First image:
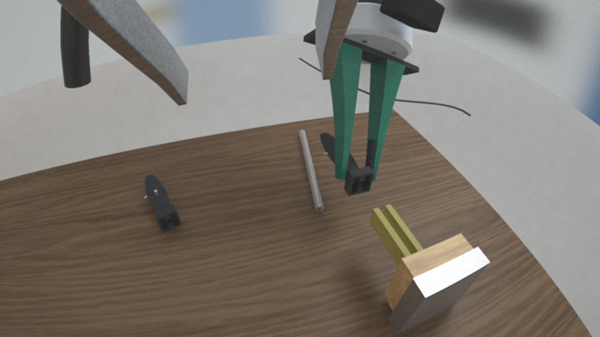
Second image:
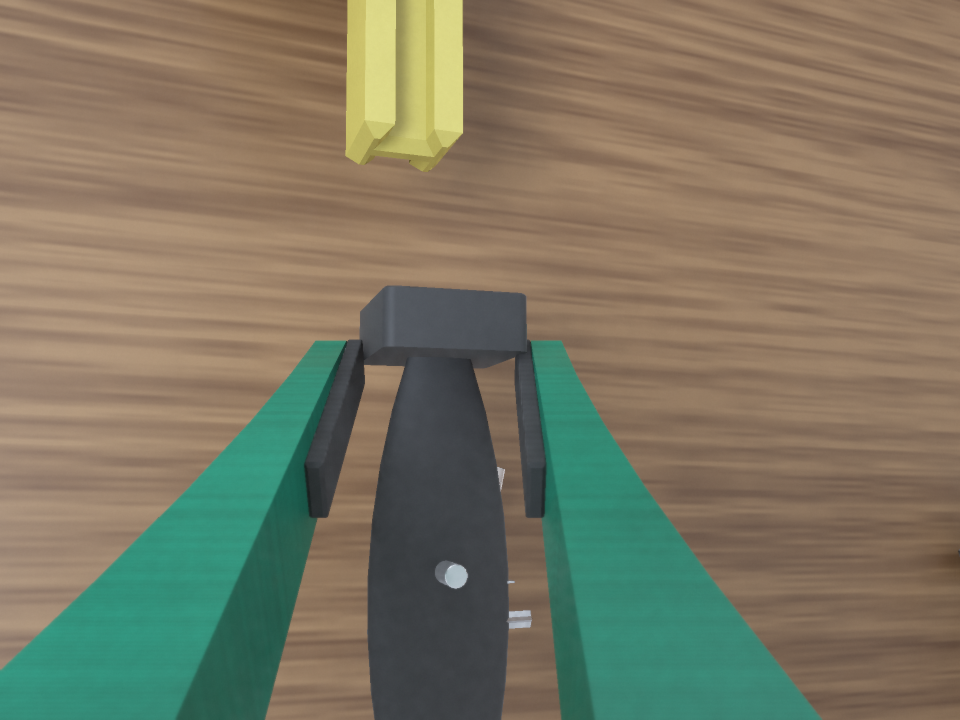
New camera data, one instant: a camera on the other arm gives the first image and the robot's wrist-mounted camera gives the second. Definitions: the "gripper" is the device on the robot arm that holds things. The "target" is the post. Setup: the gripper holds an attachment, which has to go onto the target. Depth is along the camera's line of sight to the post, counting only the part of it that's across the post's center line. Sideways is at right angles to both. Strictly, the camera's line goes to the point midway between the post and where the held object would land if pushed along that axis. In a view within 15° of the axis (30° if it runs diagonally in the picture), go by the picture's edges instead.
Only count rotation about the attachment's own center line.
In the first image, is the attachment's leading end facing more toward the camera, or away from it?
Toward
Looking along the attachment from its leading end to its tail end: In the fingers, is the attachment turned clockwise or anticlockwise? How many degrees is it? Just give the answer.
Anticlockwise, 18°
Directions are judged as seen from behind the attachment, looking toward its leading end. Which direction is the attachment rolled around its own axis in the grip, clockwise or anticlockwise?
Clockwise
